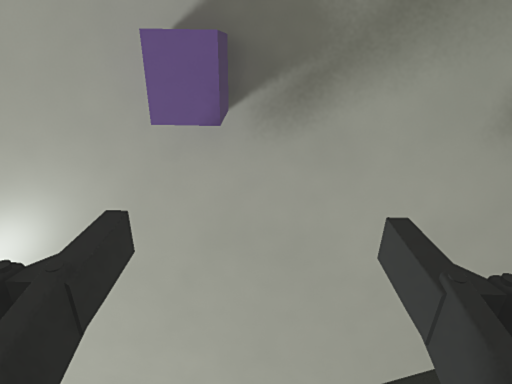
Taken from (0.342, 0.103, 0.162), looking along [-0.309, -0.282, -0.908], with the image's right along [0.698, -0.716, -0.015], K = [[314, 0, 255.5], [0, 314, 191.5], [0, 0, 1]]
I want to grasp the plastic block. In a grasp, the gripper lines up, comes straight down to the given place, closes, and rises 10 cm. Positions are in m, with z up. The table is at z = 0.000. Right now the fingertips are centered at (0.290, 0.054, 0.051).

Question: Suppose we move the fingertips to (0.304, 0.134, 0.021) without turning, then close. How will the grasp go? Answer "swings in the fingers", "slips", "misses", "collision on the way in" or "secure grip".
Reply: secure grip
